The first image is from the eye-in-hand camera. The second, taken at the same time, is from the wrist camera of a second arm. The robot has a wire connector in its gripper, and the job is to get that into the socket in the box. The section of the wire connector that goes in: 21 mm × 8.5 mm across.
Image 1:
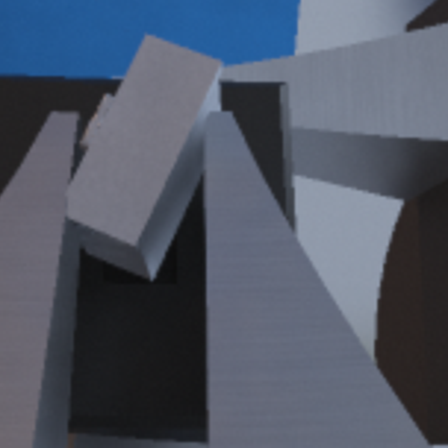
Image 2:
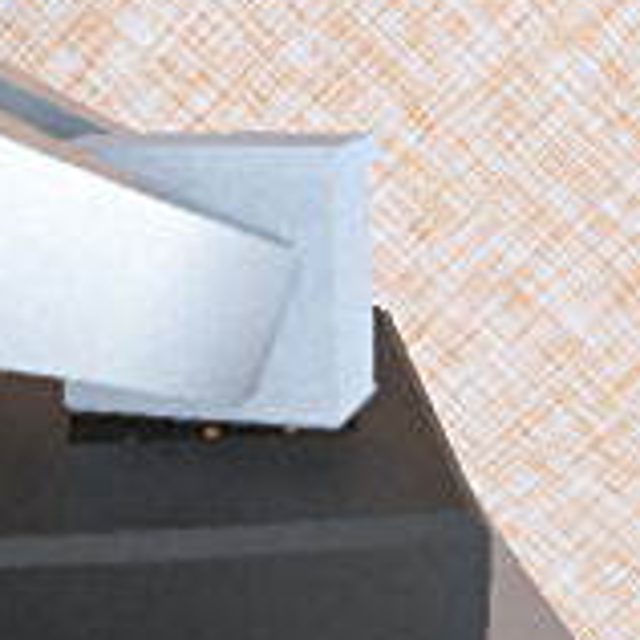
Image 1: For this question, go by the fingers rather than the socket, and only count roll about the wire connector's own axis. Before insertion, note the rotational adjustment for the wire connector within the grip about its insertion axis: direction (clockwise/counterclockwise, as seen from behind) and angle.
Counterclockwise, 24°
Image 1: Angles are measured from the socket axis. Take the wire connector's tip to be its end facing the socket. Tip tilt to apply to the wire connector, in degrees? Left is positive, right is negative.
+7°
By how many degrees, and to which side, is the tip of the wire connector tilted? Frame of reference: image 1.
7° to the right
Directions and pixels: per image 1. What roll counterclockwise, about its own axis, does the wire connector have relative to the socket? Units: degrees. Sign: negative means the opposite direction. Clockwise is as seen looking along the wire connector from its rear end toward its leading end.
-24
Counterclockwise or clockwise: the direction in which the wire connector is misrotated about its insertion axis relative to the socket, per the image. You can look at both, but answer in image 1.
clockwise
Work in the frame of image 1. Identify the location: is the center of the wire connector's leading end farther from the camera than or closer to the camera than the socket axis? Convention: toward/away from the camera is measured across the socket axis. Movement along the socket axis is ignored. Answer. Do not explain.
Farther
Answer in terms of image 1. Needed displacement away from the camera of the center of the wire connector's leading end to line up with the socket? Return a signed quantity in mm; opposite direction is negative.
-0.9
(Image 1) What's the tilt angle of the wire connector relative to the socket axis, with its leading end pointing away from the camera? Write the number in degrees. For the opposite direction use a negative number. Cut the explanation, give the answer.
1
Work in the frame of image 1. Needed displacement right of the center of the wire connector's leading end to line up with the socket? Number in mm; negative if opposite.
-1.8
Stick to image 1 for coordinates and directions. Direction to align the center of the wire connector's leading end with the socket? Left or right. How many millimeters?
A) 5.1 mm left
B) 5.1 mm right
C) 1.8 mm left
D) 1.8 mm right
C
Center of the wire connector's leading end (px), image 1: (156, 191)
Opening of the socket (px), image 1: (140, 201)
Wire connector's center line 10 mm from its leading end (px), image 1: (148, 164)
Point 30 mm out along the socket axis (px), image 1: (150, 107)
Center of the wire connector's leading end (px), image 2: (220, 403)
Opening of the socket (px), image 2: (210, 413)
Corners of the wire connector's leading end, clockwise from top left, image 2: (66, 409), (115, 379), (373, 394), (340, 429)
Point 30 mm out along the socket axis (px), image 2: (193, 11)
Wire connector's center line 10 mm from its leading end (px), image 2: (213, 268)
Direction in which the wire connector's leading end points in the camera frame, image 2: [0.04, 0.99, 0.12]
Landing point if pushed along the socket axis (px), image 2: (220, 423)
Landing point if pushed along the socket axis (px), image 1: (155, 196)
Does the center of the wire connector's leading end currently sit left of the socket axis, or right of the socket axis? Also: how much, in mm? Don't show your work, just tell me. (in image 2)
0.8 mm right
